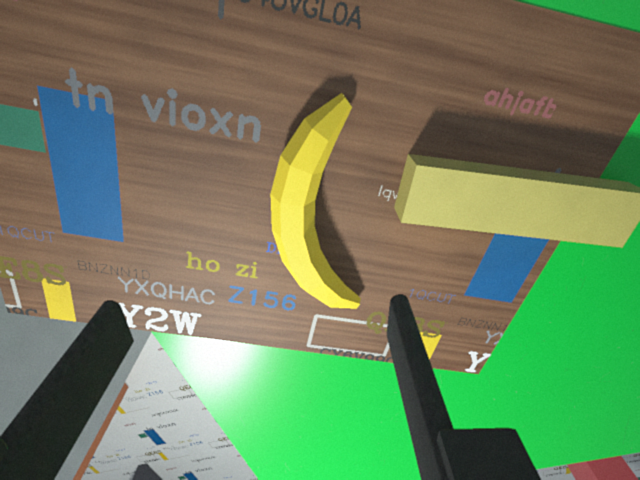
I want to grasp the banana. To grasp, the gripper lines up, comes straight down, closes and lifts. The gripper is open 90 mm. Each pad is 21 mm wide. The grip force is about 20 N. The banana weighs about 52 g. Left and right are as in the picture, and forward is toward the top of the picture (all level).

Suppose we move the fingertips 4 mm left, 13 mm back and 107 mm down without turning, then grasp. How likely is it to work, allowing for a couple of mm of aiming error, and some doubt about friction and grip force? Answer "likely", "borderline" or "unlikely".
likely

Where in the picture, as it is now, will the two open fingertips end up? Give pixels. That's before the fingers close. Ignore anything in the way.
(203, 217) and (348, 214)

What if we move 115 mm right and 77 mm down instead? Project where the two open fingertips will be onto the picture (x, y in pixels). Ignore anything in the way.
(409, 219) and (577, 216)

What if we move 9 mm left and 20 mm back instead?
(117, 364) and (358, 359)

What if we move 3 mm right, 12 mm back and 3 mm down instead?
(147, 343) and (391, 338)

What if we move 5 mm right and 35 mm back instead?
(163, 390) and (391, 385)

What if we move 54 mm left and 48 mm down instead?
(55, 251) and (252, 247)

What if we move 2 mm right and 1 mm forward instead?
(133, 320) and (395, 315)

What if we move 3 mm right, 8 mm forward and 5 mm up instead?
(125, 316) and (403, 310)

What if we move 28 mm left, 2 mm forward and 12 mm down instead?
(65, 296) and (308, 291)
